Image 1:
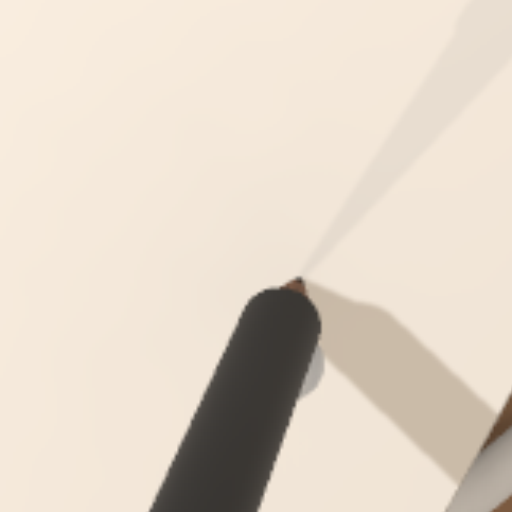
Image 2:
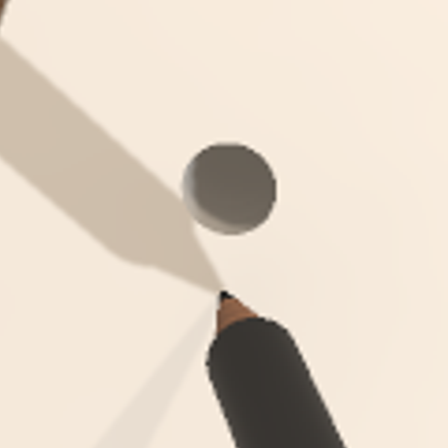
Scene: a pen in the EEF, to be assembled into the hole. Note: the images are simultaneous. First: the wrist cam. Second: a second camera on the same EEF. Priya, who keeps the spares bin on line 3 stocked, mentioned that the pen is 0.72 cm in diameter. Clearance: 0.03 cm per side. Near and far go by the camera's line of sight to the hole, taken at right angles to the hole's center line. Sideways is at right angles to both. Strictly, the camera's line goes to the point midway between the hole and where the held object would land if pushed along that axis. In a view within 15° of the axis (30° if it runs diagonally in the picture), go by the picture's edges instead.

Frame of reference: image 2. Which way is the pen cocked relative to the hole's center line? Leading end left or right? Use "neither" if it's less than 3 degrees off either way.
Left

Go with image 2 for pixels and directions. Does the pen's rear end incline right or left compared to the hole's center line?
Right

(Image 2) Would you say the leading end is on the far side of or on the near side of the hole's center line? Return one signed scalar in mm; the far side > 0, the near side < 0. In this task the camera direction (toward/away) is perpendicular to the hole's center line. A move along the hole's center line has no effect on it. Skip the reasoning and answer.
8.4

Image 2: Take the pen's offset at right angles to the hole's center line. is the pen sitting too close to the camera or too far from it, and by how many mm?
too far from the camera, 8.4 mm

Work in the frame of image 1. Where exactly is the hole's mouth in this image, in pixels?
(284, 365)

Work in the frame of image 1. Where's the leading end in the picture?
(299, 280)

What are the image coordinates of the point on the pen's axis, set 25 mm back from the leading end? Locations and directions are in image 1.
(265, 362)

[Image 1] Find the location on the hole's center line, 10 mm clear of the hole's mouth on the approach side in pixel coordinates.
(300, 405)

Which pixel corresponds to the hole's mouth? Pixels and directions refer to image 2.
(229, 189)

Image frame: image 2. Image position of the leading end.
(223, 294)

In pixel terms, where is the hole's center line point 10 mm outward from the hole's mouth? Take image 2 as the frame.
(214, 225)

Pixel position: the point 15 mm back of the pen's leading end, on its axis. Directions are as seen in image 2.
(253, 363)

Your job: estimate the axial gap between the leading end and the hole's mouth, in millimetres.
0.2

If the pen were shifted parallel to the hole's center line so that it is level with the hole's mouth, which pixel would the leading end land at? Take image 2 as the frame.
(224, 293)

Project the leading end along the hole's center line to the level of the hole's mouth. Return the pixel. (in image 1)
(298, 279)

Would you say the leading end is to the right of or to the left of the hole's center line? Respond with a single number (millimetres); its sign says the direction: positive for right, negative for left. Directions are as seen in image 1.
4.4

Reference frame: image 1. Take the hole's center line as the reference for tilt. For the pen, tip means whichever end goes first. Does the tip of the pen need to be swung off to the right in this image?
No.
